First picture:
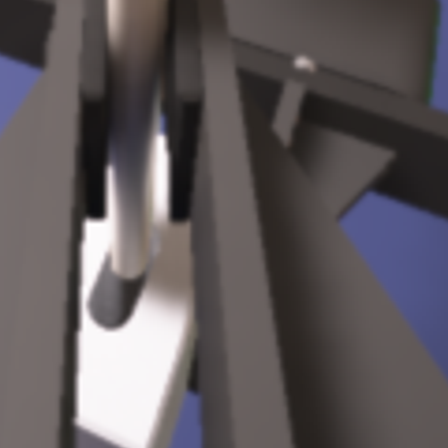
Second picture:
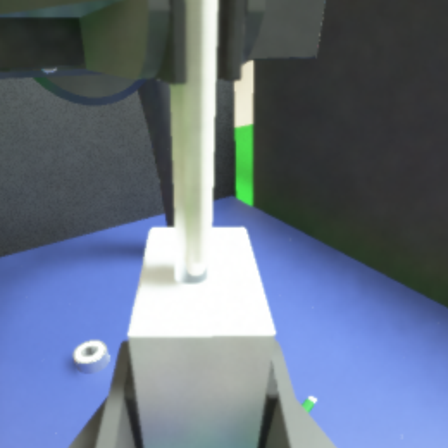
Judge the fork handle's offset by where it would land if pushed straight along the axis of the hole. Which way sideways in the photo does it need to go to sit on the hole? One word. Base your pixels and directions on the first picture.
left
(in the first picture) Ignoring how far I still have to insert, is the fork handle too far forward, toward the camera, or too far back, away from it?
It's too far back.
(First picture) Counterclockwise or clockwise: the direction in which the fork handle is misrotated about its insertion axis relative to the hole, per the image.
counterclockwise
